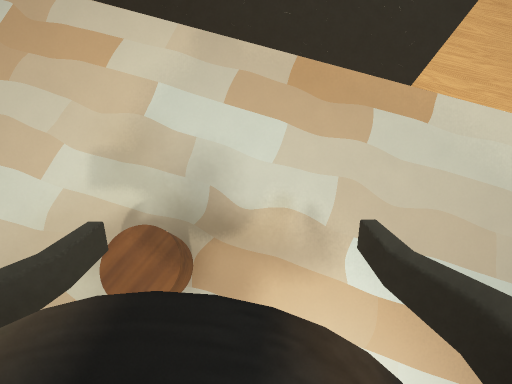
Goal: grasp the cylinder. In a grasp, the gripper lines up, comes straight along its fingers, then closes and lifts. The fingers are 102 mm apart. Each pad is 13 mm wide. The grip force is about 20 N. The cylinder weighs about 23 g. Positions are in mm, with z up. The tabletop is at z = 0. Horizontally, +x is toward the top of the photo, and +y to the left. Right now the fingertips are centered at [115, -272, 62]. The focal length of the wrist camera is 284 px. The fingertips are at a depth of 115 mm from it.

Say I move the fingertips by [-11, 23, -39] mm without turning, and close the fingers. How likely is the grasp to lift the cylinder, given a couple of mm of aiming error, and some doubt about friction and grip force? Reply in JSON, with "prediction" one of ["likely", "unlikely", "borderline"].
{"prediction": "likely"}
